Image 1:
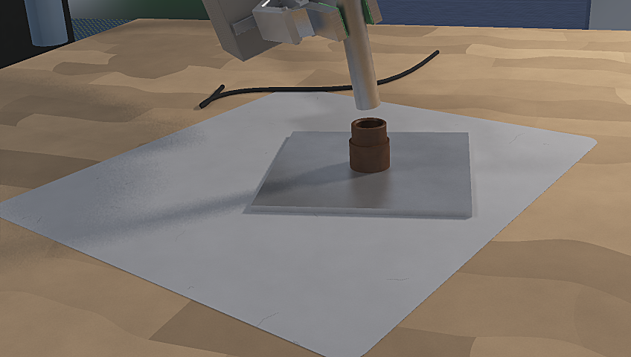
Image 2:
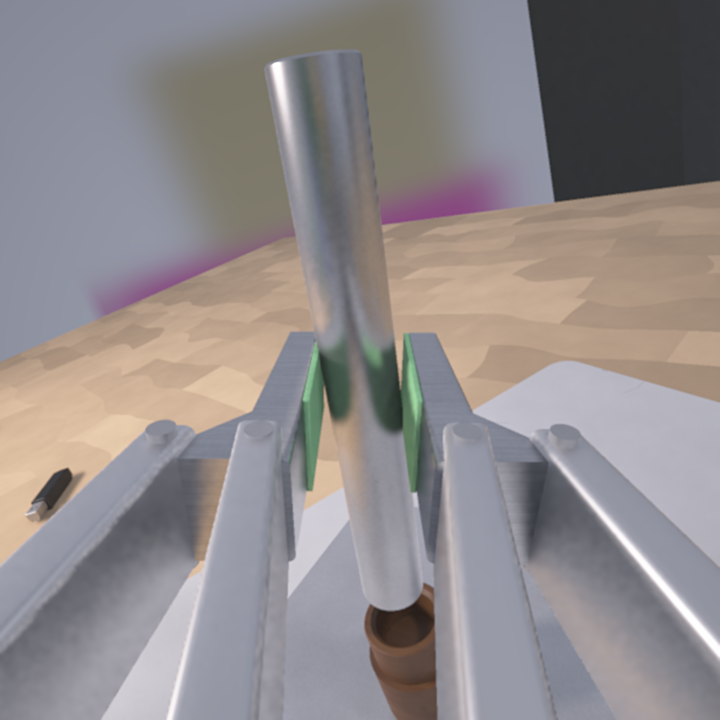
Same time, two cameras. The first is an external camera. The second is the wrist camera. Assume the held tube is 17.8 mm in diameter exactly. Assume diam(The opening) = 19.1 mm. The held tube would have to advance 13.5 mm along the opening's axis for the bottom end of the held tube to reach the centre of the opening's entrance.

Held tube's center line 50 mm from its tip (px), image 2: x=371, y=443
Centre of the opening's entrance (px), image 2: x=404, y=615
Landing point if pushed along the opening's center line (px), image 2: x=404, y=615
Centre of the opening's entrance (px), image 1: x=368, y=123
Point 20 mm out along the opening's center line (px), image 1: x=368, y=96
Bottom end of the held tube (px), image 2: x=392, y=583

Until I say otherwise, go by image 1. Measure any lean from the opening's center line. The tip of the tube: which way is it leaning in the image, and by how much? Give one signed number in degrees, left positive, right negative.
-8°

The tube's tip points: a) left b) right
b
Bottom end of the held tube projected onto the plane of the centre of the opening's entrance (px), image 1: x=368, y=123
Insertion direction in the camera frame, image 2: [0.29, 0.88, 0.39]
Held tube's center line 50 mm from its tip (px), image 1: x=355, y=38
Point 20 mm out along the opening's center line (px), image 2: x=386, y=568

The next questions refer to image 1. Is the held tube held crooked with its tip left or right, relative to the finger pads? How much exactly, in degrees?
Left, 8°

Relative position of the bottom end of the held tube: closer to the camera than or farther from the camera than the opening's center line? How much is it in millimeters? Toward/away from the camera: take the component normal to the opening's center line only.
0.0 mm
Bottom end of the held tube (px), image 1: x=368, y=105

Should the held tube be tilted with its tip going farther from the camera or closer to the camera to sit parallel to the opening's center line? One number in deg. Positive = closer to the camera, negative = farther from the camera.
3

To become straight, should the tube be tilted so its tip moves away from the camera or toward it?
It should be tilted so its tip moves toward the camera.
